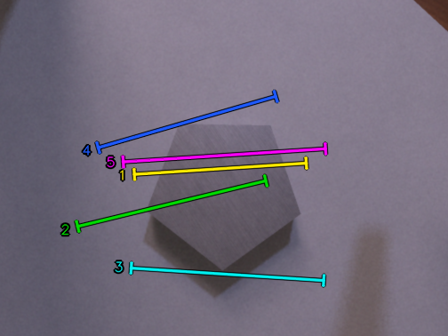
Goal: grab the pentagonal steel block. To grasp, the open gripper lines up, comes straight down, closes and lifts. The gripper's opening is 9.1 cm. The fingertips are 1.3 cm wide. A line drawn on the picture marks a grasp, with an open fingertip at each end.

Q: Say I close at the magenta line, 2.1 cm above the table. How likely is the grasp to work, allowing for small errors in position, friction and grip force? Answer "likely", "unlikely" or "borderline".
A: unlikely
